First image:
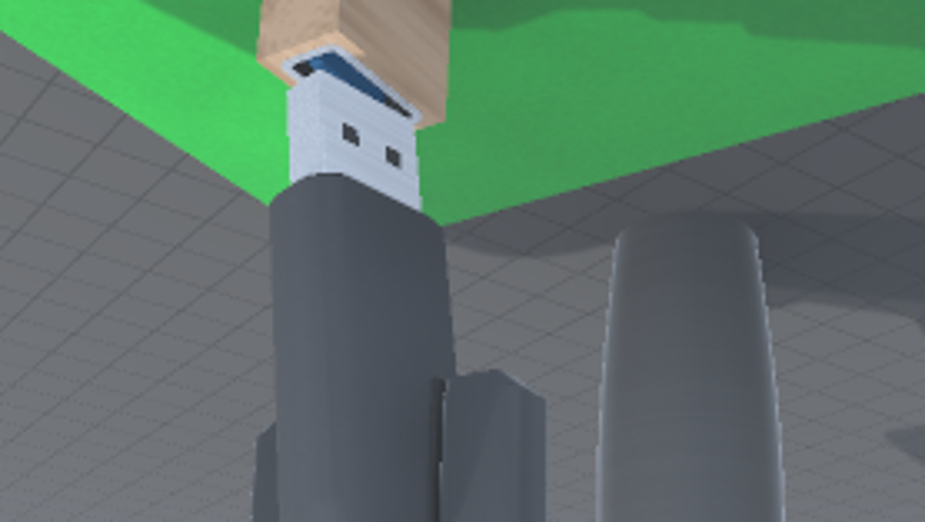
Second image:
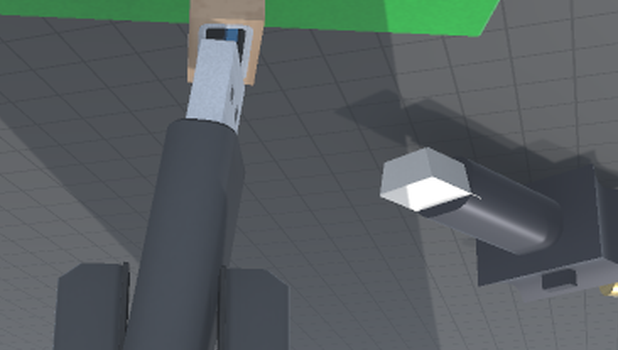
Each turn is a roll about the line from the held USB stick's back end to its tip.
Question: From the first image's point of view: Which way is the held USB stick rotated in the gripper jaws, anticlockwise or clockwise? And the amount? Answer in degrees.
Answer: 10° anticlockwise

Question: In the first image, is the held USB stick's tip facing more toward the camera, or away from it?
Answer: Away
